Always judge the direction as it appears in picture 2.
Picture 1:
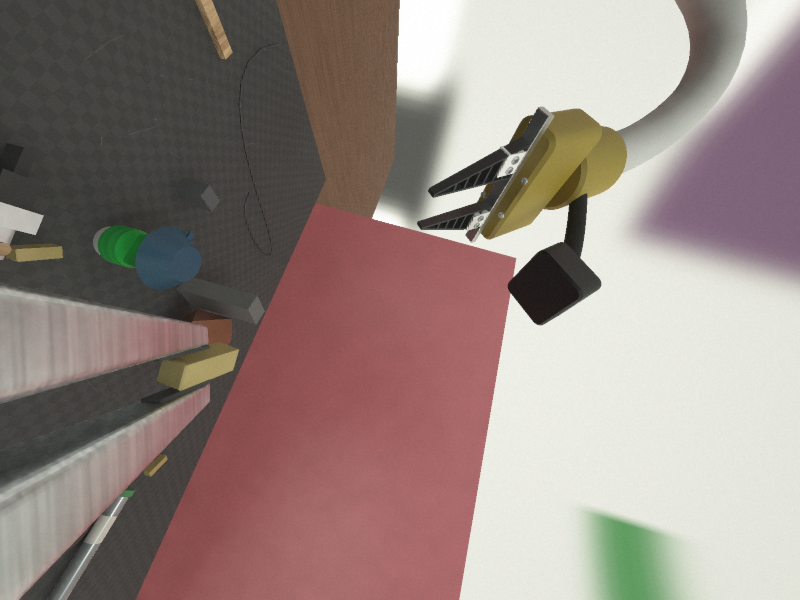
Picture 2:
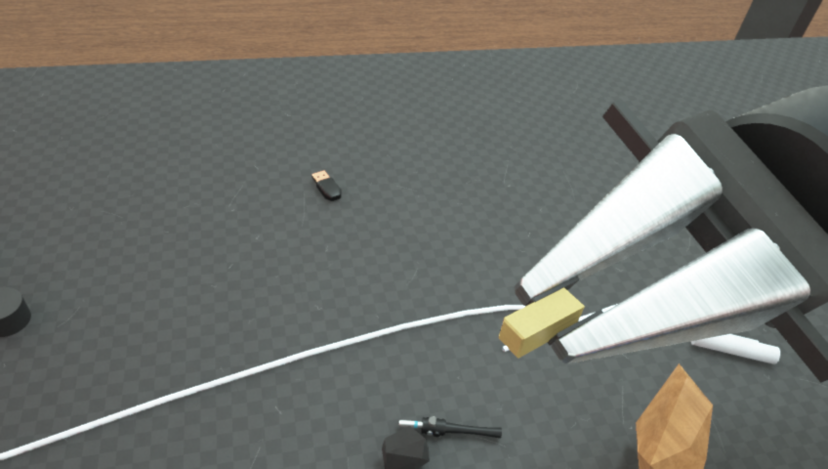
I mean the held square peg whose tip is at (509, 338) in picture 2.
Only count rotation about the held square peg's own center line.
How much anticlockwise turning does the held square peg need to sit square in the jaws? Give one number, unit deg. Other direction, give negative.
-19
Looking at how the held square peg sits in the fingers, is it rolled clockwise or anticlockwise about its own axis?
Anticlockwise
